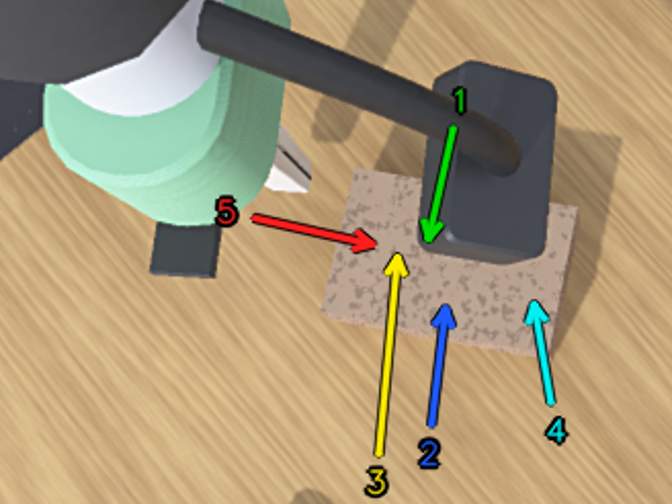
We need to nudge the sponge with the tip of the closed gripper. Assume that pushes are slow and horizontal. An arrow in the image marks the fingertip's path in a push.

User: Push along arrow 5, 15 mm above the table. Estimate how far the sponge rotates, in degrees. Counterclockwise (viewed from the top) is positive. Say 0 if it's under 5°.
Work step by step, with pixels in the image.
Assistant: The push goes from [254, 218] to [372, 244].
In the image, it goes mostly right.
The center of mass is at [454, 264].
The push's line passes through the center of mass.
Pushing right, through the center of mass, slides it with almost no turn.
Answer: 0
